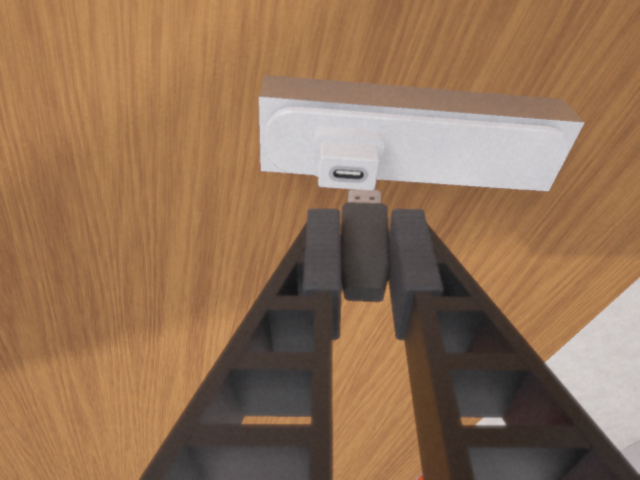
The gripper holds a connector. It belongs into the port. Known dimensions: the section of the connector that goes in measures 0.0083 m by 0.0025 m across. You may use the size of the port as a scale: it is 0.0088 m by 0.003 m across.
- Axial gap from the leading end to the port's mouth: 9.8 mm
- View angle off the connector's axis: 44.6°

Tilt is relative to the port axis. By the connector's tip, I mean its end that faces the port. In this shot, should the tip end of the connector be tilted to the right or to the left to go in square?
It should be tilted to the left.

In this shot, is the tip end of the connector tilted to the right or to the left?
It's tilted to the right.
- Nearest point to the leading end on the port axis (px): (349, 195)

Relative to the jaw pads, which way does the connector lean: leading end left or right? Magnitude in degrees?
Right, 2.8°
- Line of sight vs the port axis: 34.2°

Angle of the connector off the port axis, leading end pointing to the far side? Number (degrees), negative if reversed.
-7.8

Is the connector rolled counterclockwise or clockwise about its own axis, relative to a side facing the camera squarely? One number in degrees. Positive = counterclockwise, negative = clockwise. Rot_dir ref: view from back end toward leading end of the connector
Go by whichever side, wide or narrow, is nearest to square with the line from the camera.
-3.5
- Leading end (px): (364, 192)
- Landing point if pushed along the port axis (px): (362, 171)
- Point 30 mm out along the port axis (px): (352, 249)
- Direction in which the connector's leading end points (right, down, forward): [0.05, -0.78, 0.63]
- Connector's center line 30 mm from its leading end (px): (364, 290)

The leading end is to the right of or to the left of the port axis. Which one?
Right

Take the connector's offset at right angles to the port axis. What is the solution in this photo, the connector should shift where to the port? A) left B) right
A
